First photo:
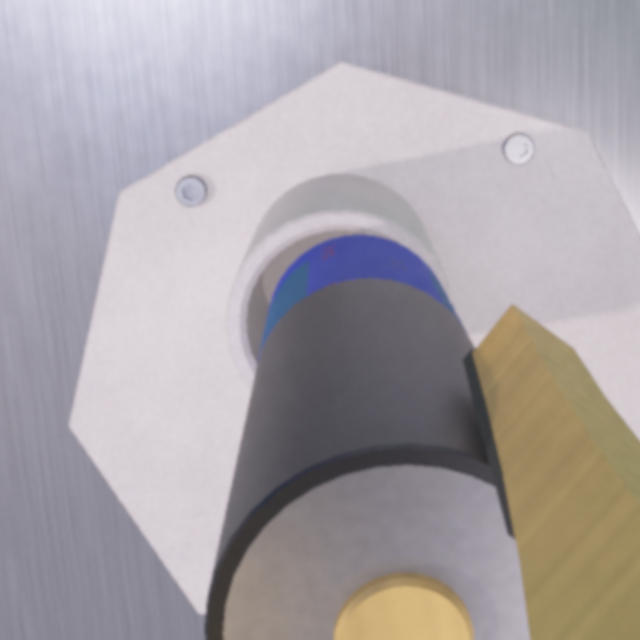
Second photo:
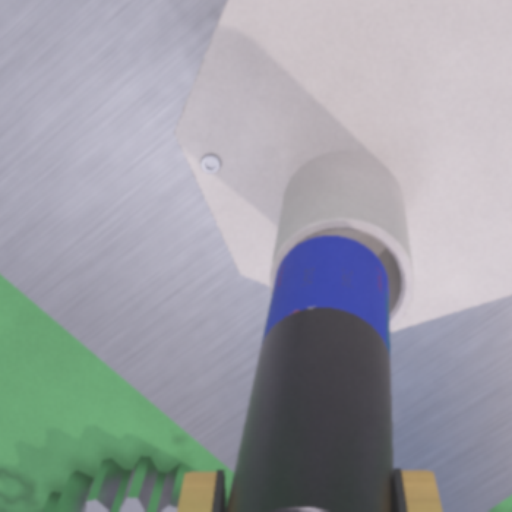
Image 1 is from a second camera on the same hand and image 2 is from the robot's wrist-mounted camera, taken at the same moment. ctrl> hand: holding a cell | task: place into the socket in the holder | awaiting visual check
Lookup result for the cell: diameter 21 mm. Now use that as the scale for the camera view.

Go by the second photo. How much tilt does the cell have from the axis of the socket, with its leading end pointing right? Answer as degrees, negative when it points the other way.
+1

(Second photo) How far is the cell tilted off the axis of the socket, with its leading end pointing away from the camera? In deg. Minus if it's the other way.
0

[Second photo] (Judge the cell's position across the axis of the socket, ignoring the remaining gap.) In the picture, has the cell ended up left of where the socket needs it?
Yes

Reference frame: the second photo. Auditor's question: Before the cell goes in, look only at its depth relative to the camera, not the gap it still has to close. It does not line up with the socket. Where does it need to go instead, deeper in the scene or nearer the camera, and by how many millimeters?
Deeper in the scene, 1 mm

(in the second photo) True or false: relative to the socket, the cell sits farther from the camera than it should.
False
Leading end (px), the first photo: (359, 323)
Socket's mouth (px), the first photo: (341, 325)
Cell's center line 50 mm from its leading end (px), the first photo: (382, 489)
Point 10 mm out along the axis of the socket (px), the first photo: (341, 349)
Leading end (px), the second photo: (331, 285)
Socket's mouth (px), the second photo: (341, 285)
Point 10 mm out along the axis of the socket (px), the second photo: (341, 312)
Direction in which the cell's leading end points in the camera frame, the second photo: [0.08, -0.36, 0.93]
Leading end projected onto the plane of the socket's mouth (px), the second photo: (331, 279)
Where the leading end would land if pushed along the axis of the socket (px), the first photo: (358, 318)

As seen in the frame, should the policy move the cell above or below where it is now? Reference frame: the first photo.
Below

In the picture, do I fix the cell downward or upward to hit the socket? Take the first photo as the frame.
Fix it downward in the picture.
